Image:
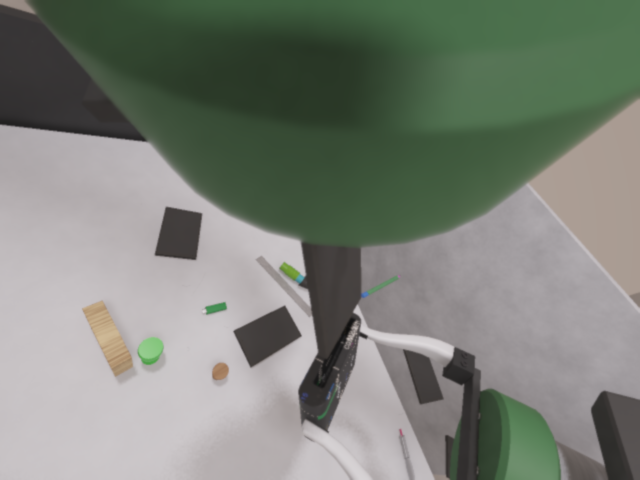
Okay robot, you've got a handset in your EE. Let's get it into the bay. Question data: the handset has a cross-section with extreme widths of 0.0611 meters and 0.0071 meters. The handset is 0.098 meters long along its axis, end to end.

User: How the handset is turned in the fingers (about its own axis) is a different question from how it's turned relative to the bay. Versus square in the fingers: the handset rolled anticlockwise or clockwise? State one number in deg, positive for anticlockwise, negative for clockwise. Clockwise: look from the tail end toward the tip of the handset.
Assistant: -29
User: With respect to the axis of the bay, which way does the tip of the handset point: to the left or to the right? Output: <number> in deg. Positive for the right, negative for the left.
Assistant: 6
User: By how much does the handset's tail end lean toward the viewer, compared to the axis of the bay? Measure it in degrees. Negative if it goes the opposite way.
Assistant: -3
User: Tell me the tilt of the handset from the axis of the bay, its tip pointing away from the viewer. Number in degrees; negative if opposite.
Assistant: -3
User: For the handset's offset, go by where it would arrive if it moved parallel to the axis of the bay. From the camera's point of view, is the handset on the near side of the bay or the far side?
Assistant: The far side.
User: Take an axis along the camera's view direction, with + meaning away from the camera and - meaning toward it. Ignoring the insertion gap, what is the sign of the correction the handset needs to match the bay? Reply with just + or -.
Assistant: -
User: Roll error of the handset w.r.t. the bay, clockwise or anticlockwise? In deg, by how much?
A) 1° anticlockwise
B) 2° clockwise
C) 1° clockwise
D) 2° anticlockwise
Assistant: B
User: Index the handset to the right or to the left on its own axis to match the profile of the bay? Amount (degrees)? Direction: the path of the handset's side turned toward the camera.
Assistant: right, 2°
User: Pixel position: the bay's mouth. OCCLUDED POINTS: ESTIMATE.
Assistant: [336, 347]
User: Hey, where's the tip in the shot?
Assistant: [341, 323]
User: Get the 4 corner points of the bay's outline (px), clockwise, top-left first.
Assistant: [346, 315], [355, 318], [322, 387], [312, 382]
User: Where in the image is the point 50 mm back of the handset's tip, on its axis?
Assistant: [338, 271]
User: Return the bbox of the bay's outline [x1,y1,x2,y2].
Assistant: [312, 315, 355, 387]
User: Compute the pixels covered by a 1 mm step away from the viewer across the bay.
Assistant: 1.2
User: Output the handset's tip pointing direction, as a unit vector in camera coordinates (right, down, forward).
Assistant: [0.09, 0.83, 0.55]
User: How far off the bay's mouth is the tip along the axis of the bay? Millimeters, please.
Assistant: 19 mm
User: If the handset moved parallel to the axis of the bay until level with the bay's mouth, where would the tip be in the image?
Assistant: [340, 337]
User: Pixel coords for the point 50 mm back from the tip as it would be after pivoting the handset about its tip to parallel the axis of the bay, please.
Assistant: [346, 275]
